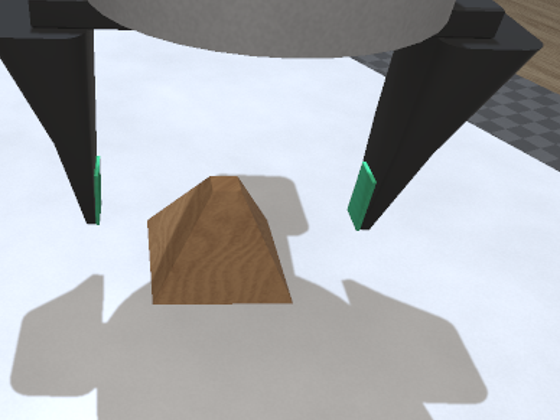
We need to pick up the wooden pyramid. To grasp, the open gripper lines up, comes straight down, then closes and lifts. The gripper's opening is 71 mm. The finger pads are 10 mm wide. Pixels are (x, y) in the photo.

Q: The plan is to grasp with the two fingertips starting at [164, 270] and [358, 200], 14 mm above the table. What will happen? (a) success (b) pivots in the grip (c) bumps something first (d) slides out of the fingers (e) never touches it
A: d
